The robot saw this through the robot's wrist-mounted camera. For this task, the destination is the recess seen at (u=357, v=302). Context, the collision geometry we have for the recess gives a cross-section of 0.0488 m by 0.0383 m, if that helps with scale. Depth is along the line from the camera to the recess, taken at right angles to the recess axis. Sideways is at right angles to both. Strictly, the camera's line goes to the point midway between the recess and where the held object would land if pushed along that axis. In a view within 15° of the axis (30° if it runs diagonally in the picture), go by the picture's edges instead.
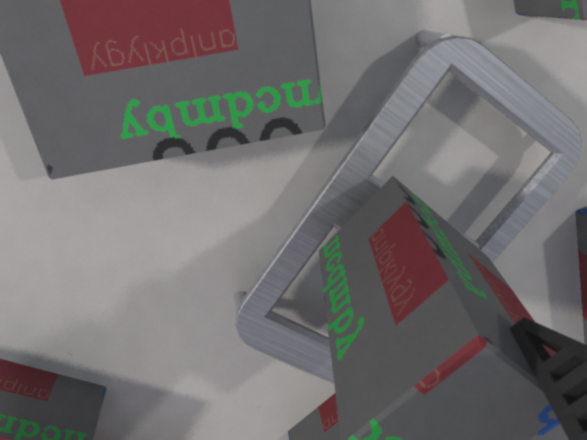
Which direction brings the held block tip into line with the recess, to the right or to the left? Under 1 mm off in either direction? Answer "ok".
left

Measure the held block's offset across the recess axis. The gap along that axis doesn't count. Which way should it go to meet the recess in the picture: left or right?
Left

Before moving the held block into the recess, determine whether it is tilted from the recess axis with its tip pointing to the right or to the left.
right

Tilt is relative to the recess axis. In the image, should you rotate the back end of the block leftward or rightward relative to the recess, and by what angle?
Rightward, 7°

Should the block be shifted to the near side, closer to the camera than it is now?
No

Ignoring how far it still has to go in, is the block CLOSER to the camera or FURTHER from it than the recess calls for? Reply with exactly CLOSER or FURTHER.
CLOSER

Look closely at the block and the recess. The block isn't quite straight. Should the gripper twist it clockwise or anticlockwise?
anticlockwise

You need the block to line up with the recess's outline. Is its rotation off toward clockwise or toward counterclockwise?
It's off toward clockwise.

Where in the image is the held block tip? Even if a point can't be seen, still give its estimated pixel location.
(403, 252)

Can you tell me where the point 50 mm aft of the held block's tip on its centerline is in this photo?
(449, 360)

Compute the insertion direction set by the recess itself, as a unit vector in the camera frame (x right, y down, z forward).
[-0.15, -0.42, 0.90]

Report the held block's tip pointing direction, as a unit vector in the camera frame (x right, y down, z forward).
[-0.01, -0.44, 0.90]

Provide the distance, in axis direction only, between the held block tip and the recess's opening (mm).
8 mm

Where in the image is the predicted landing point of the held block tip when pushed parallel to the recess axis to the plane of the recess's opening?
(395, 240)
